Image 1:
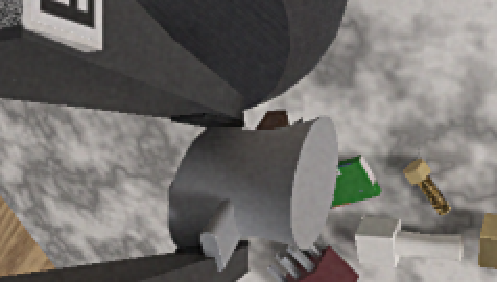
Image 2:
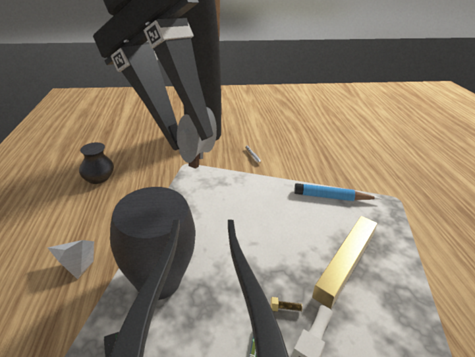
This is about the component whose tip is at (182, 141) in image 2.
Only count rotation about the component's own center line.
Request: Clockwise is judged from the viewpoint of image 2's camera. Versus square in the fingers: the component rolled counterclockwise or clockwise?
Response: Clockwise
